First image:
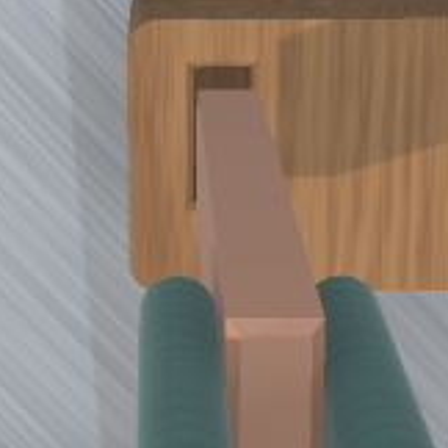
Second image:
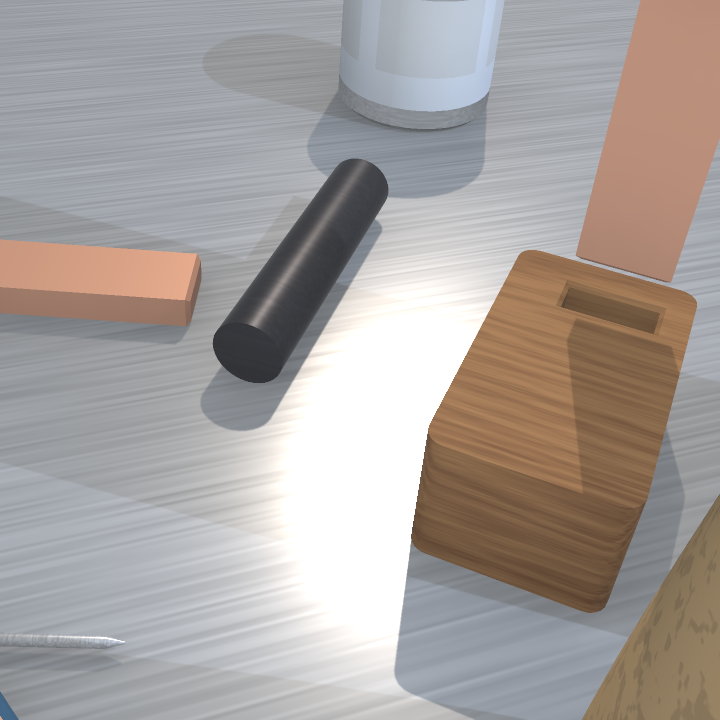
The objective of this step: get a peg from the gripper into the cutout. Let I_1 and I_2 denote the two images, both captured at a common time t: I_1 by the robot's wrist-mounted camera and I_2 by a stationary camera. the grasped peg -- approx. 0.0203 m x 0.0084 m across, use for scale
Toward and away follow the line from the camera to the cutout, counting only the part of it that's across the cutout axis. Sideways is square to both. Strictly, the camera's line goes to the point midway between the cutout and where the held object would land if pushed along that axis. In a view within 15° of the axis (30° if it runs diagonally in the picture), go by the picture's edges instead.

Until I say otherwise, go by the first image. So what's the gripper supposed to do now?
It's lined up and straight, so slide it straight in.
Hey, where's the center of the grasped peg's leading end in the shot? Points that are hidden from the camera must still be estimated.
[226, 158]
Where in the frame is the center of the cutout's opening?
[223, 137]
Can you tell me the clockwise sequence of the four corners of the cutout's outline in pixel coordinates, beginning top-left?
[193, 68], [253, 68], [252, 204], [193, 204]
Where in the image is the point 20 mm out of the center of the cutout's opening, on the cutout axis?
[229, 176]
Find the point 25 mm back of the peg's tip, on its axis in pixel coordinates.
[236, 215]
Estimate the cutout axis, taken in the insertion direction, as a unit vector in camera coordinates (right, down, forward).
[0.00, -0.24, 0.97]
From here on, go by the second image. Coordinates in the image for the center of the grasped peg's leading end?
[625, 262]
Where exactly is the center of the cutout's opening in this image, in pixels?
[611, 307]
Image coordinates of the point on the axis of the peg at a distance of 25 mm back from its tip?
[656, 158]
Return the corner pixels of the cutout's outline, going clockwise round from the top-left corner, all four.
[570, 283], [661, 309], [654, 331], [561, 304]
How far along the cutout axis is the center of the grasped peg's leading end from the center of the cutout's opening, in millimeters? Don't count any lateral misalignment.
12 mm
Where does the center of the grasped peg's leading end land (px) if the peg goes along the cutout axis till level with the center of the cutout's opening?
[612, 307]
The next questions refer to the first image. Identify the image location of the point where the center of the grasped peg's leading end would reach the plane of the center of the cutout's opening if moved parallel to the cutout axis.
[222, 136]
